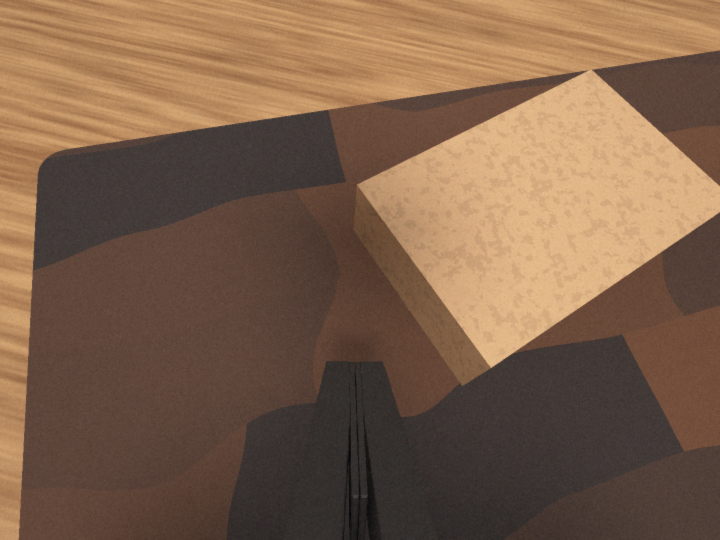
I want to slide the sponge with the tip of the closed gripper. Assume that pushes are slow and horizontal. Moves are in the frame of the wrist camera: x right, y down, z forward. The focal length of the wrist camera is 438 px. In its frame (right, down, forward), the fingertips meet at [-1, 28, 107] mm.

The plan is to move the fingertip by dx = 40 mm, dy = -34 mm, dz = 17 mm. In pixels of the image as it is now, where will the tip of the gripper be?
[495, 249]

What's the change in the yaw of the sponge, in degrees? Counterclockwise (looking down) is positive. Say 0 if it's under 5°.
0

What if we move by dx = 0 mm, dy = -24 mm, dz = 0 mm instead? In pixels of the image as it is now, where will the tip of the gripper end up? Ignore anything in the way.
[353, 288]

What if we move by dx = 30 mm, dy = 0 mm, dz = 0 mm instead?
[477, 384]

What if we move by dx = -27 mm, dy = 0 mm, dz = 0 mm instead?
[242, 384]

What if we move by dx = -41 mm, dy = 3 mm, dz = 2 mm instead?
[187, 393]
